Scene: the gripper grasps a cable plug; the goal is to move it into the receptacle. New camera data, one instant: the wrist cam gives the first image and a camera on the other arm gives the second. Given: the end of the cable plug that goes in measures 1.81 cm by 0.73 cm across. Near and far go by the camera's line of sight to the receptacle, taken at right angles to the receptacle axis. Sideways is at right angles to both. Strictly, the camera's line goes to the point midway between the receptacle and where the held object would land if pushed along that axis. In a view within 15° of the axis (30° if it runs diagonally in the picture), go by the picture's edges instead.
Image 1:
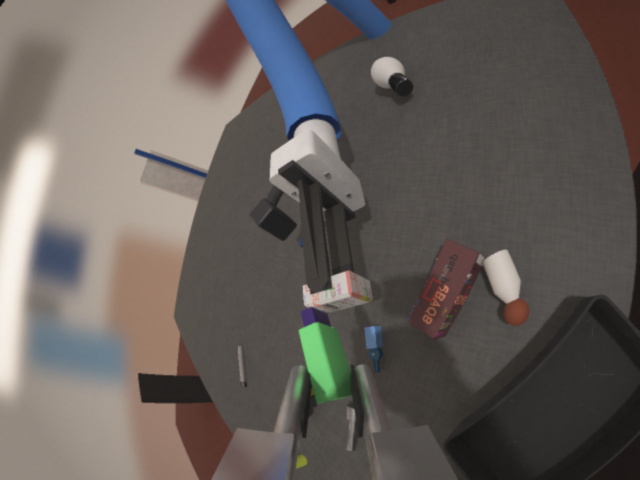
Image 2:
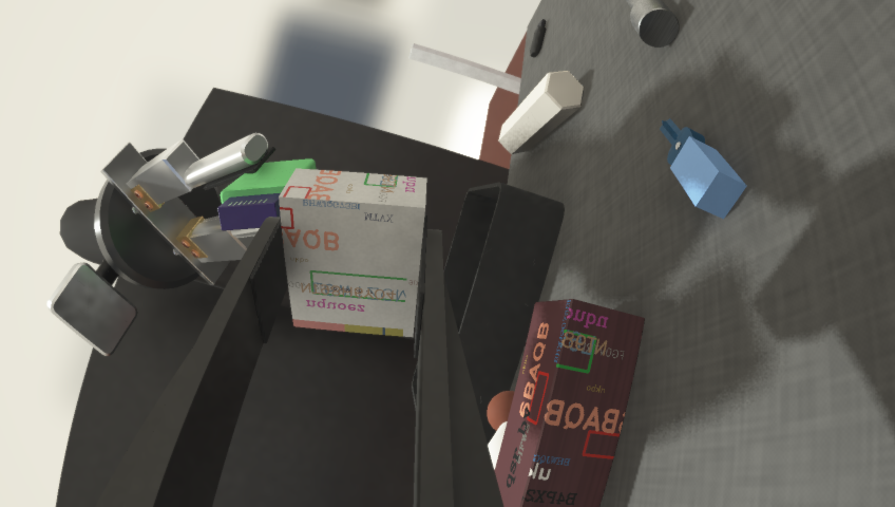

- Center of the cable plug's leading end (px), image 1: [314, 312]
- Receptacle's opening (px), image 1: [334, 305]
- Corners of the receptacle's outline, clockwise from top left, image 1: [322, 305], [331, 302], [345, 306], [336, 308]
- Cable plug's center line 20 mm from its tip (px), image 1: [323, 345]
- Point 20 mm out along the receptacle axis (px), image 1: [337, 334]
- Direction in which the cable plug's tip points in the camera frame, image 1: [-0.25, -0.77, 0.59]
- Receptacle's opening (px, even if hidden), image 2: [354, 224]
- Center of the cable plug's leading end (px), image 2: [247, 217]
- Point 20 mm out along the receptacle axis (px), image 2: [365, 187]
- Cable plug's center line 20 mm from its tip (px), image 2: [265, 197]
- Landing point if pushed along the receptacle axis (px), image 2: [235, 236]
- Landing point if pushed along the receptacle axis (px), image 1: [312, 295]
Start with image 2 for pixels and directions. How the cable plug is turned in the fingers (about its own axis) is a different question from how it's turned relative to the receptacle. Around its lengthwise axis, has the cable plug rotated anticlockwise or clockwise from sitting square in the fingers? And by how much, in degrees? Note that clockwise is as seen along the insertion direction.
28.6 deg anticlockwise
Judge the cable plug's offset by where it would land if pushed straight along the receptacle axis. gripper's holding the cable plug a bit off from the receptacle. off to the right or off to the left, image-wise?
to the left
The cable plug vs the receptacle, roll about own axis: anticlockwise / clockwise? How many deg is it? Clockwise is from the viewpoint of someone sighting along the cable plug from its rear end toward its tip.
6.9 deg clockwise
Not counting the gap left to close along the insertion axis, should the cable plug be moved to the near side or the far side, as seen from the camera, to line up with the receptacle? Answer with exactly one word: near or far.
near
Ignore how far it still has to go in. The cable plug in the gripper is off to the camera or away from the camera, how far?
Away from the camera, 21 mm.
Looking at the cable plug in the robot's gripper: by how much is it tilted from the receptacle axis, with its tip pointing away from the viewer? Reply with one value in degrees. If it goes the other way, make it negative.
-12.5
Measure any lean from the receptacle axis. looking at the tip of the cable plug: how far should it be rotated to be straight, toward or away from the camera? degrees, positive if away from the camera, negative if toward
+12.5°
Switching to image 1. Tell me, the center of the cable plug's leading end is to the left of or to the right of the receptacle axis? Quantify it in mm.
13 mm left
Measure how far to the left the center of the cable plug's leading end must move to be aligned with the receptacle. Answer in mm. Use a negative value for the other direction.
-13
